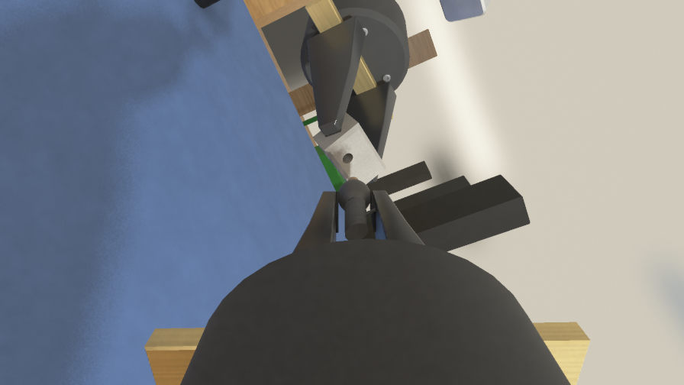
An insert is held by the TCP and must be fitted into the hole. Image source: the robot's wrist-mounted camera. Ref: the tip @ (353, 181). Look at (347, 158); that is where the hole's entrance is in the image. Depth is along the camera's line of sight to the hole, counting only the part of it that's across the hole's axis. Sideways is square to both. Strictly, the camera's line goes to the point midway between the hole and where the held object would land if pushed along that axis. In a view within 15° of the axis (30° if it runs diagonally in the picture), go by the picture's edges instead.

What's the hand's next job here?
Swing the insert's tail end 13.6 deg right and 23.0 deg farther from the camera, pivoting on its tip. Move the insert 0.0054 m right and 0.0028 m closer to the camera. Then guide it straight in.
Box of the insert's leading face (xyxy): [347, 176, 358, 186]
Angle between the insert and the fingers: 0.0 deg
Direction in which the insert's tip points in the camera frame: [0.00, -0.40, 0.92]
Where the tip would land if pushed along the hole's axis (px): (342, 169)
